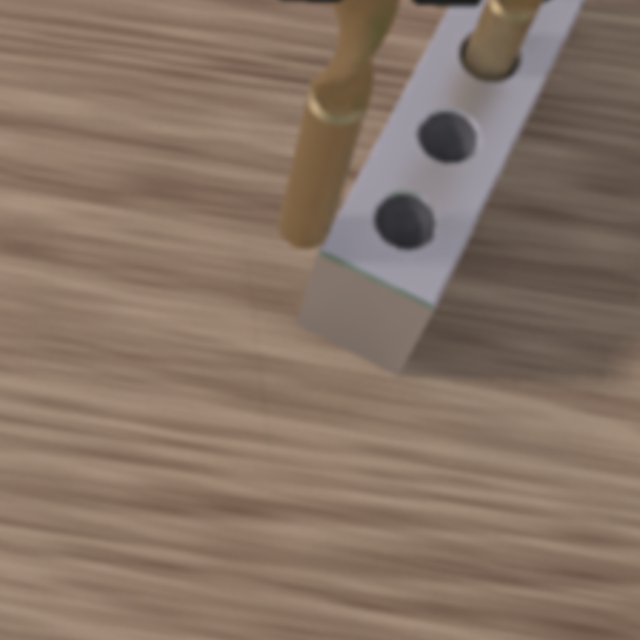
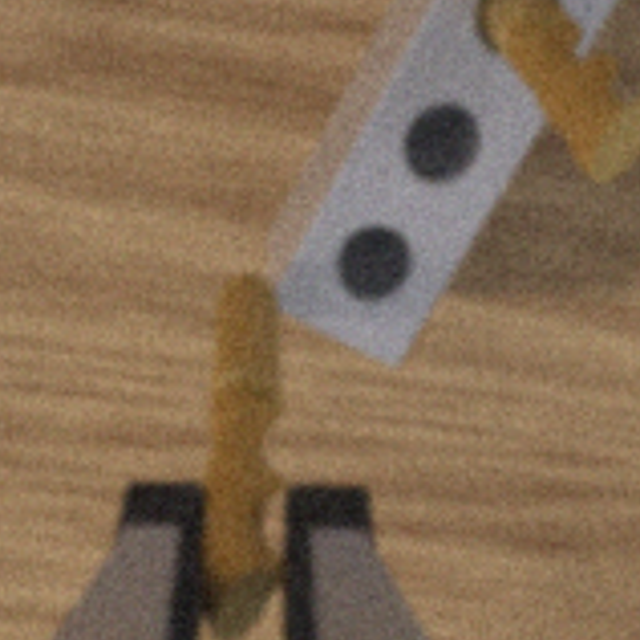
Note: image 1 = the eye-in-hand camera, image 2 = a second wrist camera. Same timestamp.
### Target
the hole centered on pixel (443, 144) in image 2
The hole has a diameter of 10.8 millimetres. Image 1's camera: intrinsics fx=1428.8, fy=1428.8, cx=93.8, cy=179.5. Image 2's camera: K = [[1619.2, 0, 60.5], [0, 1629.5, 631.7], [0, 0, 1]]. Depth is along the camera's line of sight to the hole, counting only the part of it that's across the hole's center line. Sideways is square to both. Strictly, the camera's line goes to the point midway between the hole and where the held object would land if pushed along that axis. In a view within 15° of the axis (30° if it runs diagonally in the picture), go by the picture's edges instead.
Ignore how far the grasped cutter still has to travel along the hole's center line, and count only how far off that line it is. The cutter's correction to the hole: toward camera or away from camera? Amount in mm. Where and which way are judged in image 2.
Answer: Toward camera, 15.7 mm.
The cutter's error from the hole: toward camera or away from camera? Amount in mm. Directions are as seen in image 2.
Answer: Away from camera, 15.7 mm.
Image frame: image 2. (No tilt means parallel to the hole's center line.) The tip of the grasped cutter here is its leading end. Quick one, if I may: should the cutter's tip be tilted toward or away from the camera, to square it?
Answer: Toward
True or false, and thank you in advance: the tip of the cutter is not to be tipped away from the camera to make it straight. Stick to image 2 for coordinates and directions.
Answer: True
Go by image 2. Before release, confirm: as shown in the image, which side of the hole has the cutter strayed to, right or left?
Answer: Left
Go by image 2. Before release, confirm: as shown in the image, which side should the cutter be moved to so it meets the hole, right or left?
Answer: Right
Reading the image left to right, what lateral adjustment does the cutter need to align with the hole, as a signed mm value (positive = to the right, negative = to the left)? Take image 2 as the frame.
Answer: +30.7 mm
